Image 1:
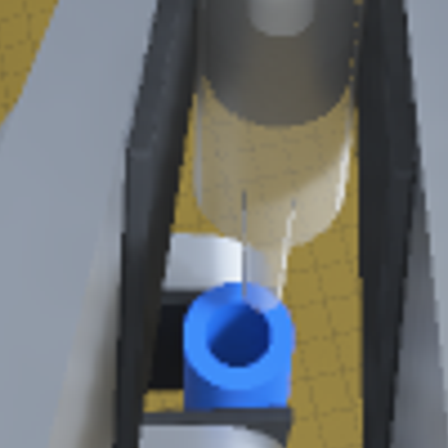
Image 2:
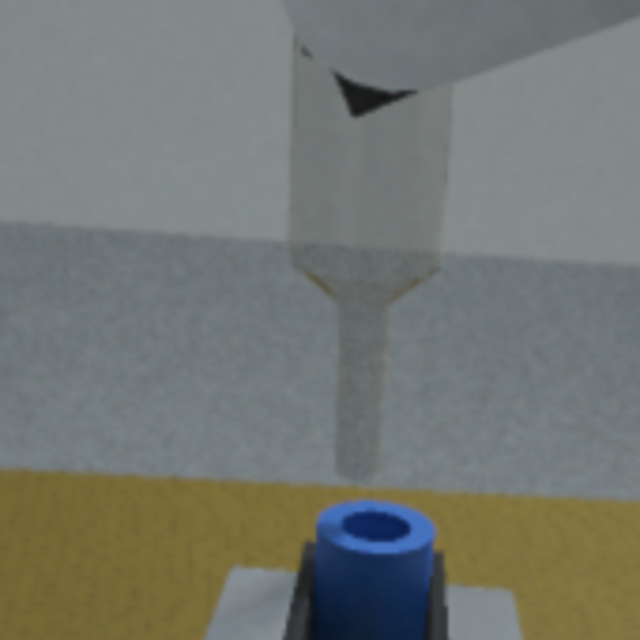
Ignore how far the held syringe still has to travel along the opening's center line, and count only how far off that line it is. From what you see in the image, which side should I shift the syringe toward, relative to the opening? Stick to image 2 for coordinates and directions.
The right
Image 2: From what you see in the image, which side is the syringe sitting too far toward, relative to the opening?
The left
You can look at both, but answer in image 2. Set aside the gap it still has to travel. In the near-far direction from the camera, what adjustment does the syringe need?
Move it nearer the camera.
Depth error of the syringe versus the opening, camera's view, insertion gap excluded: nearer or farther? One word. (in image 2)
farther
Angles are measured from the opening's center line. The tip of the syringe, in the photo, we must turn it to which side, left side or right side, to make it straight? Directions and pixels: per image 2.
left
